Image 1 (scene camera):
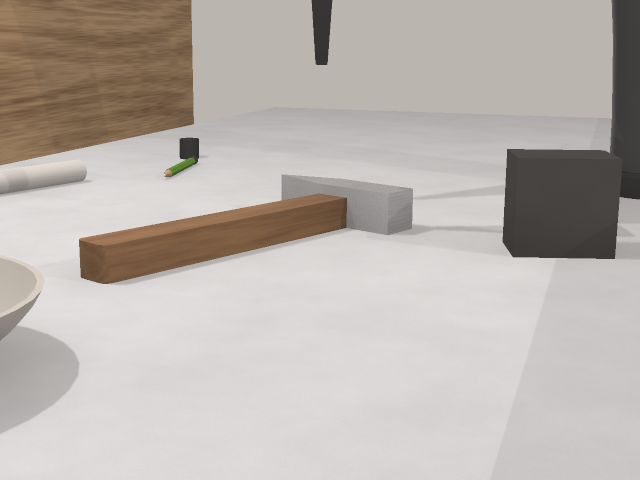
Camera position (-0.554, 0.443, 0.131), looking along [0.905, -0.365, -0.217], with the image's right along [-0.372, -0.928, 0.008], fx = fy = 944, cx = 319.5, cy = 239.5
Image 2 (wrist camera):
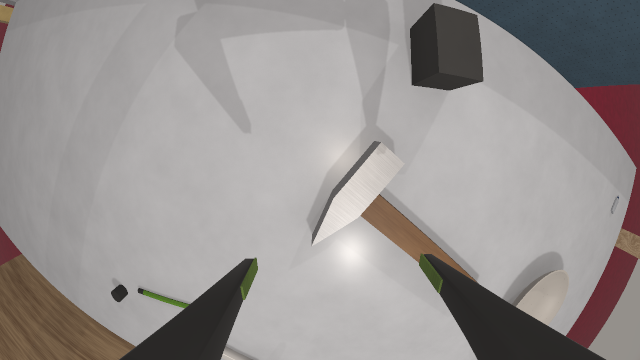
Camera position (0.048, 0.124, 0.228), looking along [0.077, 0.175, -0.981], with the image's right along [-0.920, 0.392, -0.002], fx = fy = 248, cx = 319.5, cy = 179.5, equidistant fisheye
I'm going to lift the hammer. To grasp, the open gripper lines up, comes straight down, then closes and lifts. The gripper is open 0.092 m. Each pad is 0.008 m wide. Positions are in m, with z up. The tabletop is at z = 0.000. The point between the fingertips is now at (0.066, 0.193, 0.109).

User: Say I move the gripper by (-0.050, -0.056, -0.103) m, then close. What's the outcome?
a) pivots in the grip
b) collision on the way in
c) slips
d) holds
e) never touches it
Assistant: e
